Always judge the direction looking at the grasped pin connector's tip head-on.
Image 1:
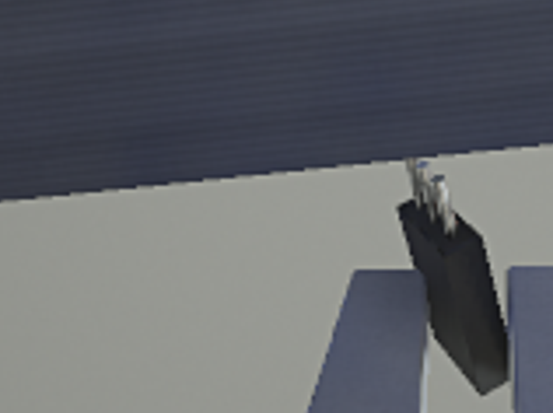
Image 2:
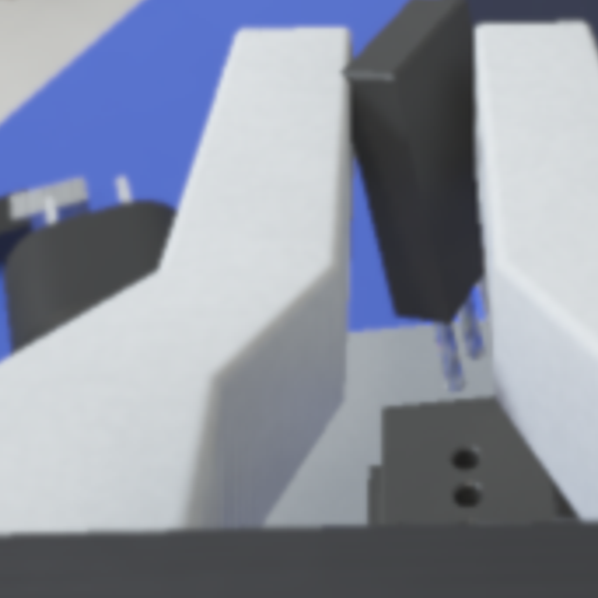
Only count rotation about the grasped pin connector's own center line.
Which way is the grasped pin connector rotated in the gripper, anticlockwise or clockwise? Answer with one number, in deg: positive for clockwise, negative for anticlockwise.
-27
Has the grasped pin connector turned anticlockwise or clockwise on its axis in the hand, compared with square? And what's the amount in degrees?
27 degrees anticlockwise
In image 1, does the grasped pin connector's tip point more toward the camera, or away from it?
toward
